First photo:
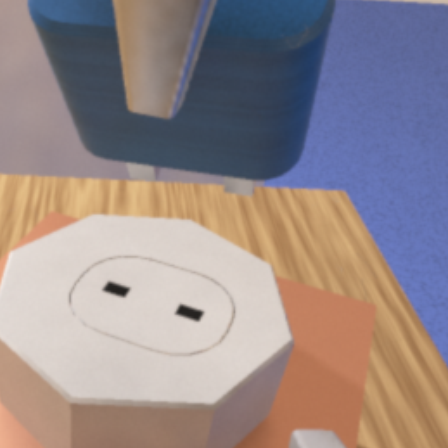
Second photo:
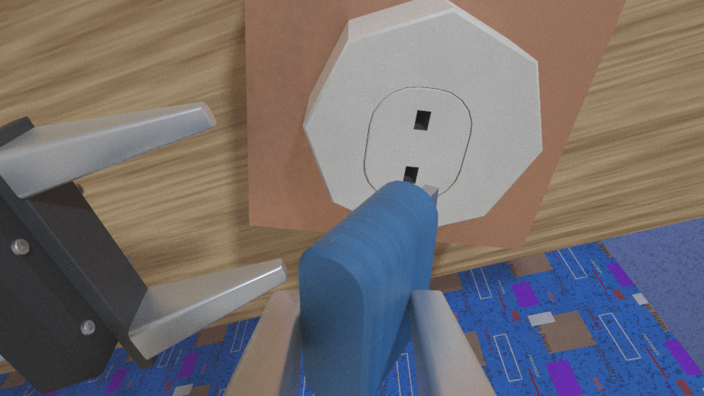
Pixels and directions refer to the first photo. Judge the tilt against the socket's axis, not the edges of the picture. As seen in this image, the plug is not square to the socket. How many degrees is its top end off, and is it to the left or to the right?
8 degrees, to the left

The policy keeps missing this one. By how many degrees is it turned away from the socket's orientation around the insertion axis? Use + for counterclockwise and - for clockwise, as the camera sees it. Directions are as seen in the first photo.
6°

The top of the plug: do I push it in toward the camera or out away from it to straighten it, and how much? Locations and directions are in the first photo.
Out away from the camera, 31 degrees

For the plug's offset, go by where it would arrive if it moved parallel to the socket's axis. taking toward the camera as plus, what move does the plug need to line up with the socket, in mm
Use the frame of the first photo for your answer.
-2.2 mm

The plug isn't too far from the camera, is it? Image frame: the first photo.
No, it isn't.

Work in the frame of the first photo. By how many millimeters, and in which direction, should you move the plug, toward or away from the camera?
2.2 mm away from the camera

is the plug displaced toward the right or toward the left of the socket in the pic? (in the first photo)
toward the right

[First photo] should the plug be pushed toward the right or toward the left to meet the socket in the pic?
toward the left

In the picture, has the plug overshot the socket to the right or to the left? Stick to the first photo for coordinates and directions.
It has overshot to the right.
